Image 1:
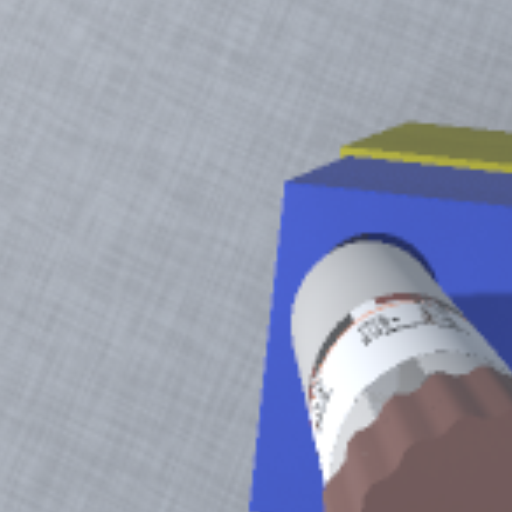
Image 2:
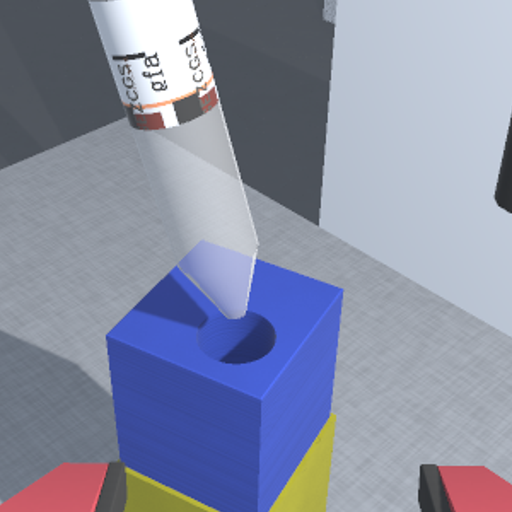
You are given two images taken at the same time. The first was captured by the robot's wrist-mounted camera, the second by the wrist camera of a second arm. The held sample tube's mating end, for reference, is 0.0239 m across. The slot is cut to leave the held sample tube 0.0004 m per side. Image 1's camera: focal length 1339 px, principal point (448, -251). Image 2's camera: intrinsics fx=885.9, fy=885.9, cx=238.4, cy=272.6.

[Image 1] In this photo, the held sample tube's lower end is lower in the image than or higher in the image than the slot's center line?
Higher
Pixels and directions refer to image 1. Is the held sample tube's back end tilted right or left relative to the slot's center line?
Right
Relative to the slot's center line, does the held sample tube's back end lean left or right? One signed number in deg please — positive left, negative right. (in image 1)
-16.4
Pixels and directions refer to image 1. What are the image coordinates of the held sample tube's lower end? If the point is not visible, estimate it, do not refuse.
(353, 294)
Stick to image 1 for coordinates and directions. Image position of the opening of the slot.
(374, 303)
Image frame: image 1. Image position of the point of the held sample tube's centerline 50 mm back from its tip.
(388, 364)
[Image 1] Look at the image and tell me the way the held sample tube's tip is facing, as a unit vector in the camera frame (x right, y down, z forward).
[-0.17, 0.20, 0.97]
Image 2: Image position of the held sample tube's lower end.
(236, 313)
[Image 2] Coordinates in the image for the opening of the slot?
(236, 335)
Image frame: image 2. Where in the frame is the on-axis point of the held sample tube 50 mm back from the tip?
(189, 161)
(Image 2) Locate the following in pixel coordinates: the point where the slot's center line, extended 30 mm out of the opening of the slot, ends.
(236, 258)
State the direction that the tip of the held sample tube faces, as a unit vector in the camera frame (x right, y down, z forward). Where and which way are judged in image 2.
[0.24, 0.83, 0.50]
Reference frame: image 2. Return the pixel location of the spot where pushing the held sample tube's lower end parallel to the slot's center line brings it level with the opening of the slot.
(235, 344)
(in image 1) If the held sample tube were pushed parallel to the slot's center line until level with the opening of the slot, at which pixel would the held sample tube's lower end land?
(366, 282)
